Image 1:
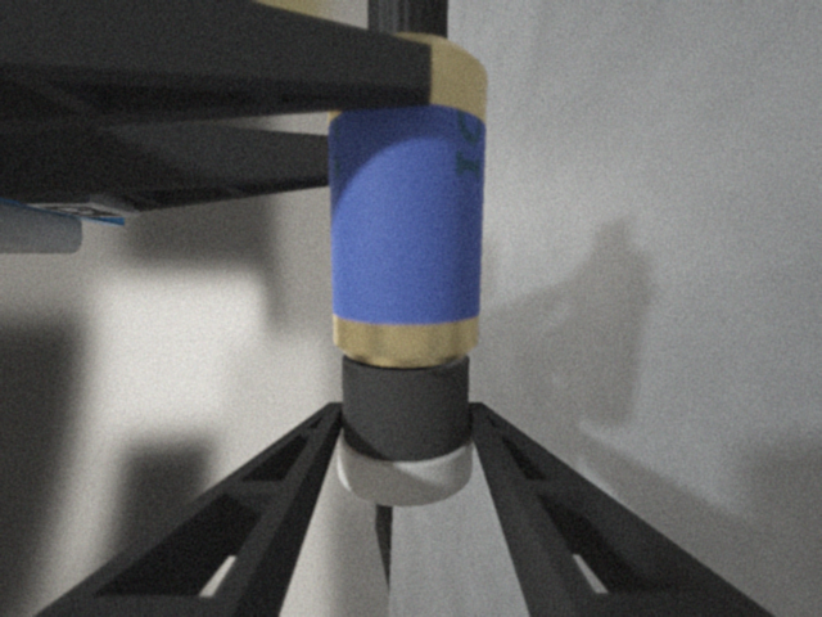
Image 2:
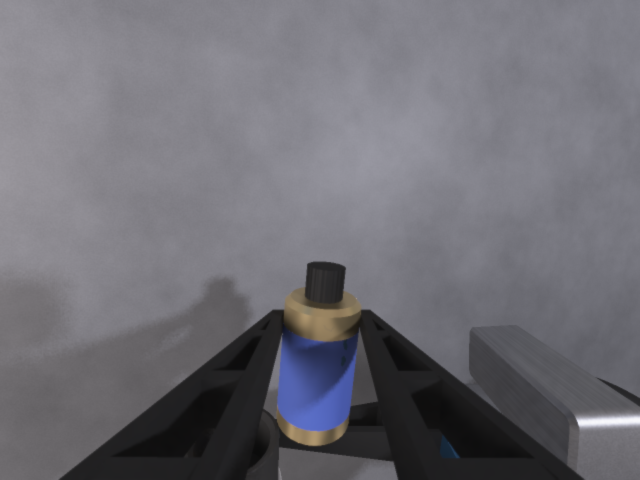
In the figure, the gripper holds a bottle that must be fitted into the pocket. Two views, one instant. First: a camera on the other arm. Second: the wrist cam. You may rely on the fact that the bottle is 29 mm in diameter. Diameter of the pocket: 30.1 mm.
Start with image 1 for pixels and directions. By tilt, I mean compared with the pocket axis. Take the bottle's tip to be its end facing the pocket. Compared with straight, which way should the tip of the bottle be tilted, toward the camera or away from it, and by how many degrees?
Toward the camera, 3°
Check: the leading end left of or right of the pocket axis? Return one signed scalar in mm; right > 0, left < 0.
0
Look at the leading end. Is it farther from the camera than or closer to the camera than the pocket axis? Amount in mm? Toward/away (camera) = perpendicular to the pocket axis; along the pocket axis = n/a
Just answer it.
closer, 32 mm
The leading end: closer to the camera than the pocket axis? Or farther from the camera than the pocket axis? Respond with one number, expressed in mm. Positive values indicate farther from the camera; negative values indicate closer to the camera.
-32
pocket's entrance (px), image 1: [405, 354]
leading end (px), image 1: [406, 347]
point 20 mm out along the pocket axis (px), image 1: [406, 287]
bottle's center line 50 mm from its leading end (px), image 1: [407, 84]
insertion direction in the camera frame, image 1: [0.00, 0.99, 0.11]
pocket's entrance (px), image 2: [233, 436]
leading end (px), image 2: [312, 419]
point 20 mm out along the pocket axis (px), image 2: [233, 391]
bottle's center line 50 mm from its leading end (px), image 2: [323, 301]
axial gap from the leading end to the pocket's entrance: 9 mm
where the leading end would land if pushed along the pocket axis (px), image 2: [311, 439]
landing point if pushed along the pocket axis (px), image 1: [406, 390]
